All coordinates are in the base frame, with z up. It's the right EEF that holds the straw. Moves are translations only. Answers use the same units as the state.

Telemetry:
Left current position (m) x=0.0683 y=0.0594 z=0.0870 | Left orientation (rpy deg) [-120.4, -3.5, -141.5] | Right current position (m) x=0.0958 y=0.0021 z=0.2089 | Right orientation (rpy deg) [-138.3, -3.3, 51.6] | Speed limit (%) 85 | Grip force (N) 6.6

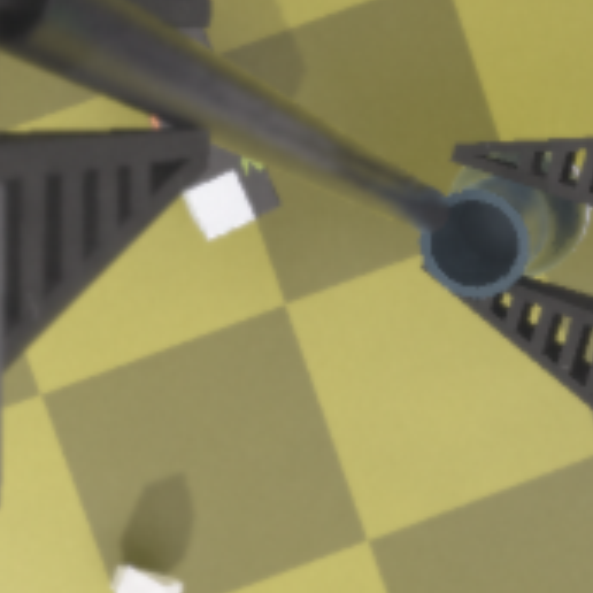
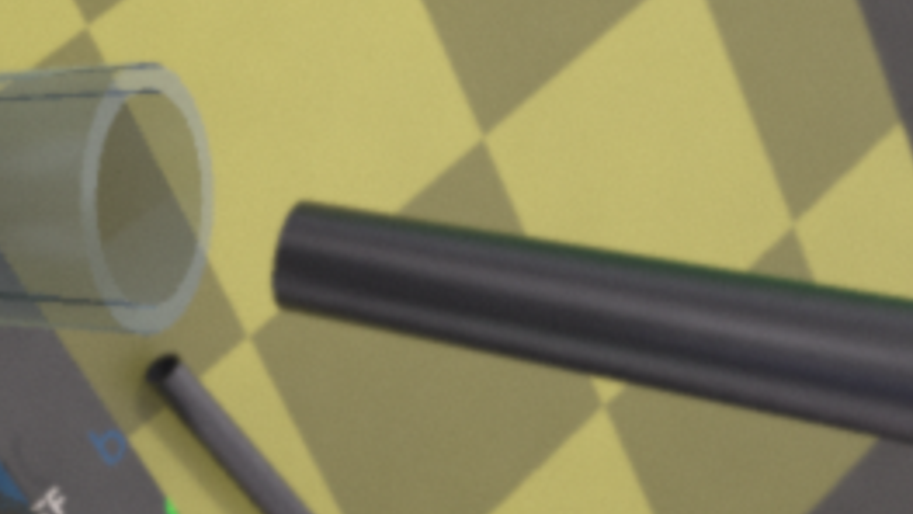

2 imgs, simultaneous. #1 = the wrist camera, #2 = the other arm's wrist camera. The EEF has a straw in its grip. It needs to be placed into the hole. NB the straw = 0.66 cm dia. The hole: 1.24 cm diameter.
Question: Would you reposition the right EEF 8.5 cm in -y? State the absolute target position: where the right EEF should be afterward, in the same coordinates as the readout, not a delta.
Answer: x=0.0958 y=-0.0829 z=0.2089
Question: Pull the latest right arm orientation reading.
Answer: [-138.3, -3.3, 51.6]
